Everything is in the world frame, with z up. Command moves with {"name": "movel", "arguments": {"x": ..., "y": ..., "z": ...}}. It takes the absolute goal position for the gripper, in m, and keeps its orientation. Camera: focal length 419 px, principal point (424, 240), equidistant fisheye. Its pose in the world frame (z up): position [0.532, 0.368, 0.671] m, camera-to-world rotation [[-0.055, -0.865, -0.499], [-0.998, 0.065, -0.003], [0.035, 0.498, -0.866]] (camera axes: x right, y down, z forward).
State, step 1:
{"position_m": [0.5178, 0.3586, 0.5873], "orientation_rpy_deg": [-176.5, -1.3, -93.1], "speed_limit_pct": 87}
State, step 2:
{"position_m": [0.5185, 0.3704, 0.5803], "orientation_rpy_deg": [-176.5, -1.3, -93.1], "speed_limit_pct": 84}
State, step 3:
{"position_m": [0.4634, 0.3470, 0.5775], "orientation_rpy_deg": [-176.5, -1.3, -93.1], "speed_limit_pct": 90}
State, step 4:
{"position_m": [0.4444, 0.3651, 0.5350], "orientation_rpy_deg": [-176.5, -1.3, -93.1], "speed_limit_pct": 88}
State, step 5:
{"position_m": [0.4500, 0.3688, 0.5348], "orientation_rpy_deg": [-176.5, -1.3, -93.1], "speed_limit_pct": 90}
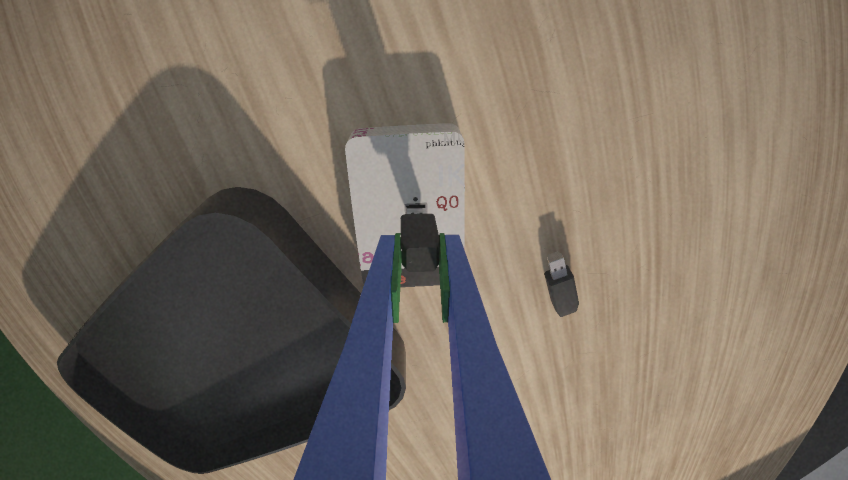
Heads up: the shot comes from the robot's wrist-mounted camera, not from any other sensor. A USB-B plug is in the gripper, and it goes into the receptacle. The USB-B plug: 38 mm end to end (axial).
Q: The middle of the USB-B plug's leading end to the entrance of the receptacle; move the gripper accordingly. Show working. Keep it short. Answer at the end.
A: Now at [0.4500, 0.3688, 0.5348]
Move by [0.0002, 0.0000, -0.0027]
x: 0.4500 + 0.0002 = 0.4502
y: 0.3688 + 0.0000 = 0.3688
z: 0.5348 - 0.0027 = 0.5321
Answer: {"name": "movel", "arguments": {"x": 0.4502, "y": 0.3688, "z": 0.5321}}
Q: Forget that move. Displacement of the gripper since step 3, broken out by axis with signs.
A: [-0.0134, 0.0218, -0.0427]
